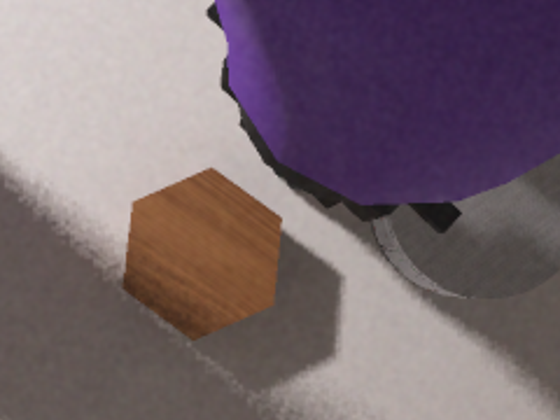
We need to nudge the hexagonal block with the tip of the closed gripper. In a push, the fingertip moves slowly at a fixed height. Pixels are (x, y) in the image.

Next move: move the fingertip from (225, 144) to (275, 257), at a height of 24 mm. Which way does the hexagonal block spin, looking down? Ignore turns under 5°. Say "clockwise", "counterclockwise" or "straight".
clockwise
